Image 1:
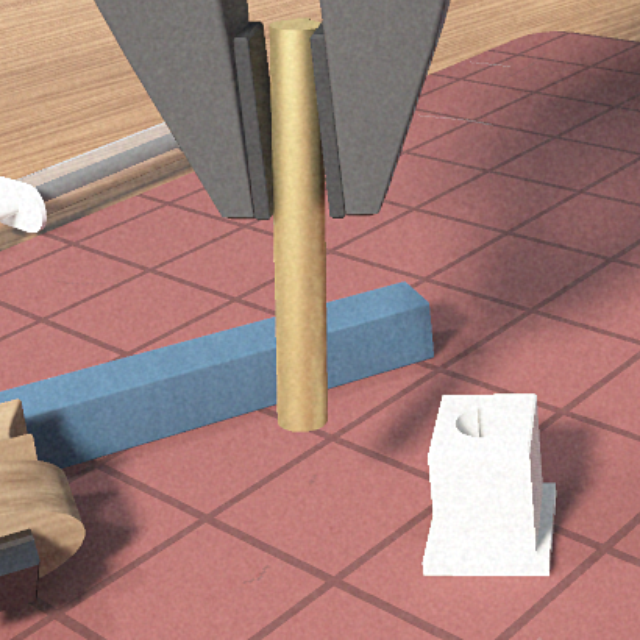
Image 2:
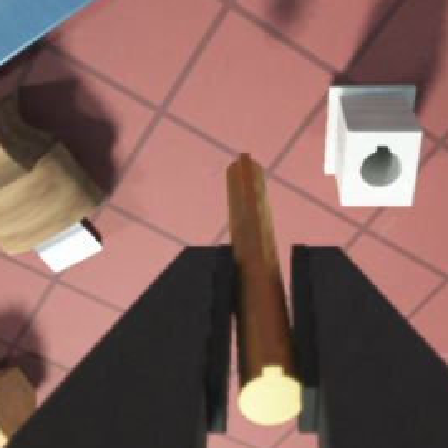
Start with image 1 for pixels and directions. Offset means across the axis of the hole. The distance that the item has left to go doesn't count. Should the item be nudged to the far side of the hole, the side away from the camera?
No
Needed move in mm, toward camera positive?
5 mm
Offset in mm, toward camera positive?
-5 mm
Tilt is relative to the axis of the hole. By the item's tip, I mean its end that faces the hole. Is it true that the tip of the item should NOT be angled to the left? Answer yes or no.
yes
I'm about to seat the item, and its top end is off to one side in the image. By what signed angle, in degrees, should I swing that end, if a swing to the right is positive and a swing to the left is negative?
-5°
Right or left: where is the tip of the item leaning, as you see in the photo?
left
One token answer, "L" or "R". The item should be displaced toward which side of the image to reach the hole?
R
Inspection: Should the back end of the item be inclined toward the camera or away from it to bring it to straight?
The back end should be inclined 3° toward the camera.
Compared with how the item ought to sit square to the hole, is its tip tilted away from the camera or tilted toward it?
Toward it
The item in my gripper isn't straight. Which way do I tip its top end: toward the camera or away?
Toward the camera.
